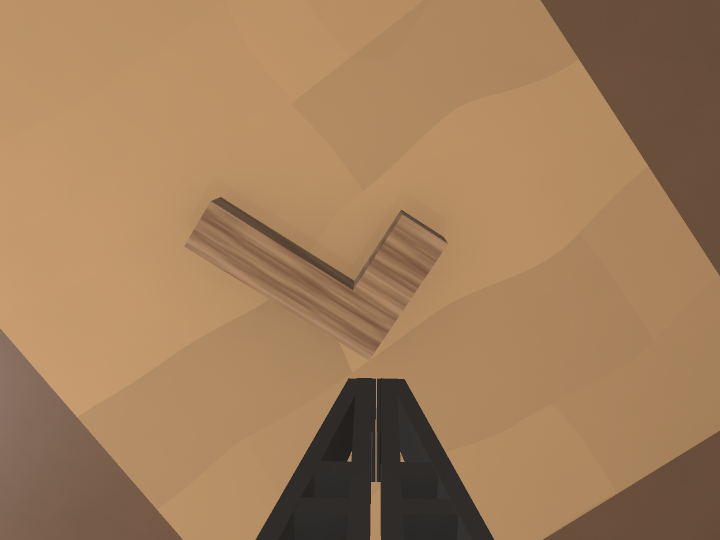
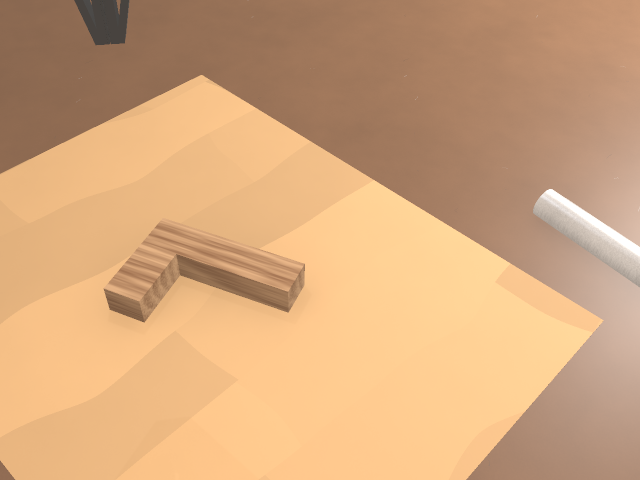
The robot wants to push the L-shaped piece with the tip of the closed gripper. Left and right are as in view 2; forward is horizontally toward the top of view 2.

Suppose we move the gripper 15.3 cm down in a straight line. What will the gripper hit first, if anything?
The L-shaped piece
